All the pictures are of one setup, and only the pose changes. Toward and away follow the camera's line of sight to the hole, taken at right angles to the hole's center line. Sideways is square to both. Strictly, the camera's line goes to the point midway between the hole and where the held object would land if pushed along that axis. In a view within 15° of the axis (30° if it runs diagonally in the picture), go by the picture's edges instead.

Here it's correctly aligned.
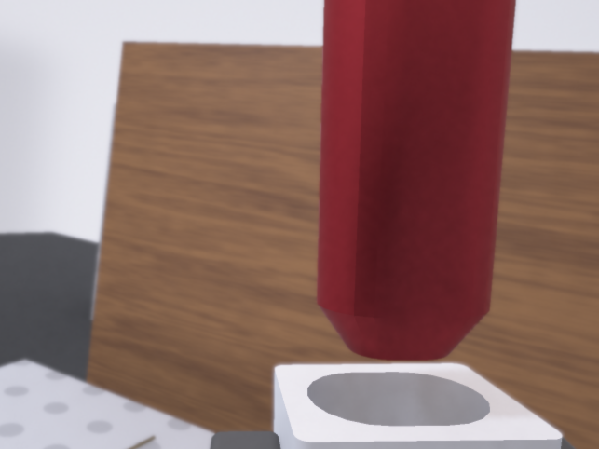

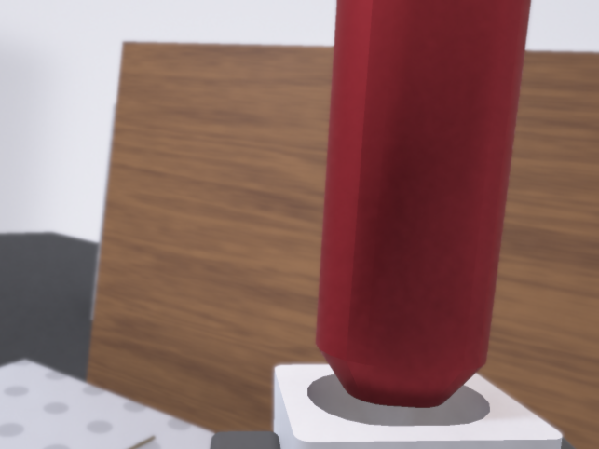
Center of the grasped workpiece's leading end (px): (393, 392)
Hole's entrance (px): (394, 395)
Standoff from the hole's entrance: 0.3 mm

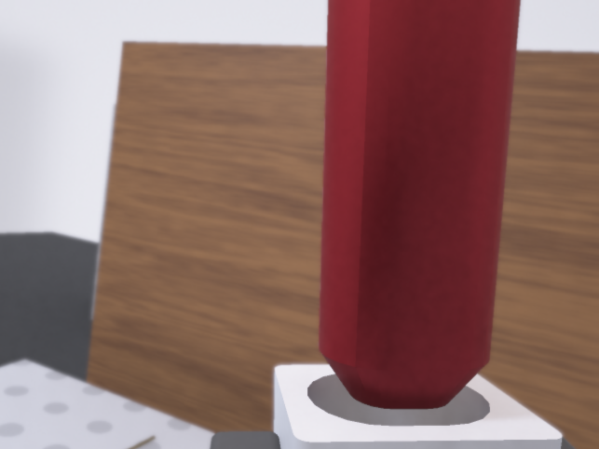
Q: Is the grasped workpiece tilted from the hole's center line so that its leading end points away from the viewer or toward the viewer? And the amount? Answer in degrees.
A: Toward, 0.2°
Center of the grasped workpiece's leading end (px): (398, 394)
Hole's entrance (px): (394, 395)
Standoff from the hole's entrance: 0.2 mm

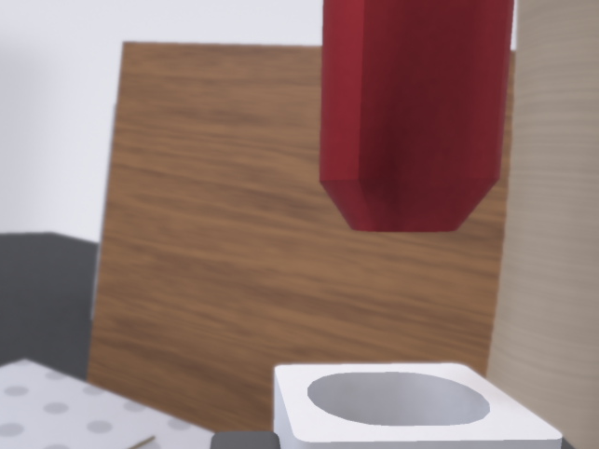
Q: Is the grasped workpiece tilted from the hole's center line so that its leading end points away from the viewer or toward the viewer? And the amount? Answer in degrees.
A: 0.0°
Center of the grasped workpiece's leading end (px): (402, 229)
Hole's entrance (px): (394, 395)
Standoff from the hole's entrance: 14.4 mm

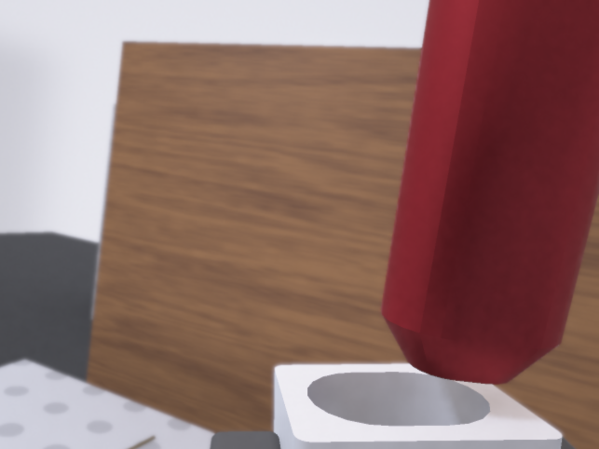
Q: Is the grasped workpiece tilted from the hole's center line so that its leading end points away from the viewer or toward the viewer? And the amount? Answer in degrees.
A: Away, 1.5°
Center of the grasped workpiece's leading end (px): (457, 367)
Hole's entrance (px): (394, 395)
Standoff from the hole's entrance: 2.6 mm

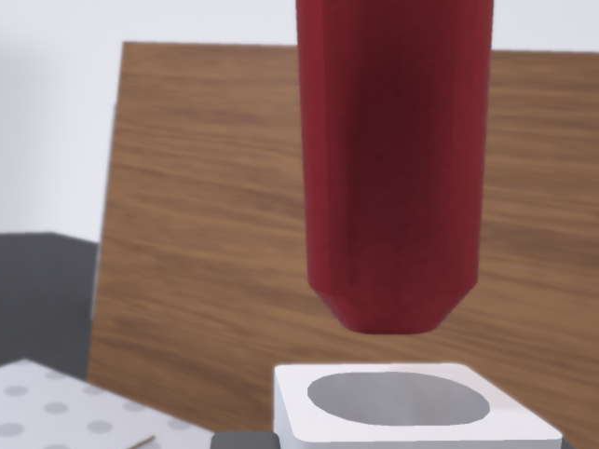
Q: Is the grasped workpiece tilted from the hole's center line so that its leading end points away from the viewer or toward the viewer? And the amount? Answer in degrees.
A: Away, 7.7°
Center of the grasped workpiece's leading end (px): (388, 321)
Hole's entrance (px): (394, 395)
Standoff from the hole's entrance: 6.1 mm

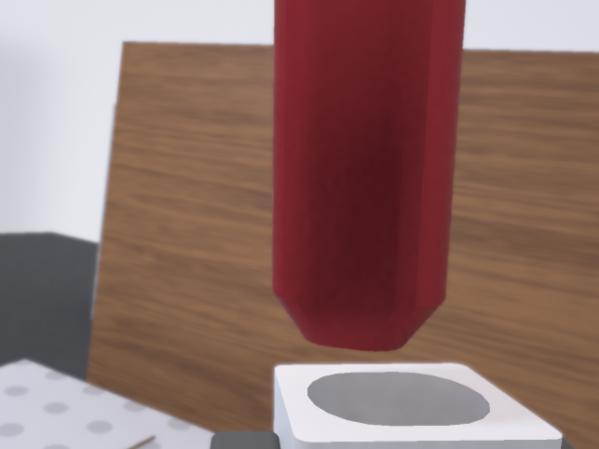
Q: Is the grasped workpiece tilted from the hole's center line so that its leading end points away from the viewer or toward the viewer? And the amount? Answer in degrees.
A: 0.0°
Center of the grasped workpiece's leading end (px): (352, 338)
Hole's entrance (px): (394, 395)
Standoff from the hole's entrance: 5.2 mm

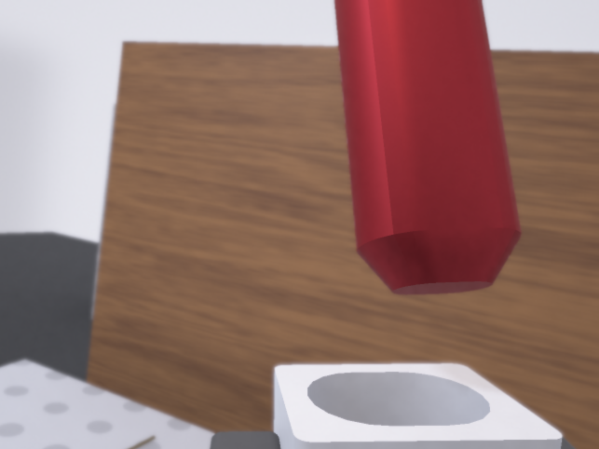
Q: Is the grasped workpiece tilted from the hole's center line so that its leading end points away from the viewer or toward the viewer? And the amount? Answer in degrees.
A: Toward, 19.8°
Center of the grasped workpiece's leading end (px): (441, 288)
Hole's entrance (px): (394, 395)
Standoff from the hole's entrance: 9.0 mm
